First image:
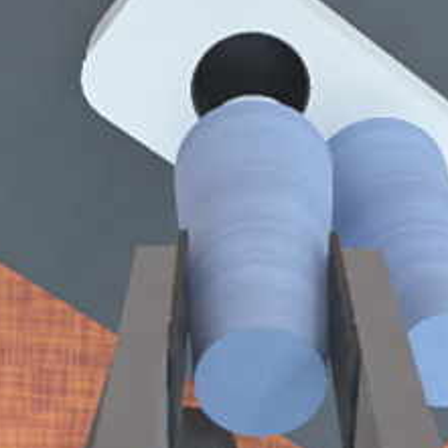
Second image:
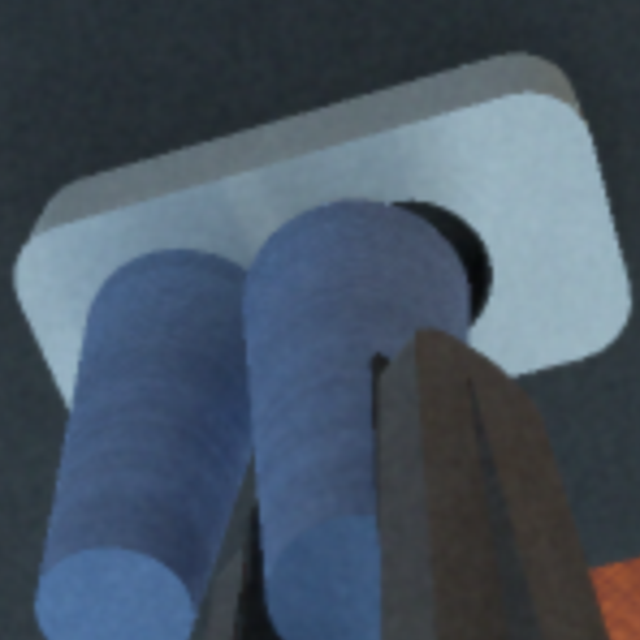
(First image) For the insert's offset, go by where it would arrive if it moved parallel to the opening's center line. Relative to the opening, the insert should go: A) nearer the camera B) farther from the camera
A

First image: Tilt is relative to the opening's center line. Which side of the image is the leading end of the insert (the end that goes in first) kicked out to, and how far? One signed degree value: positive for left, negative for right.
-3°
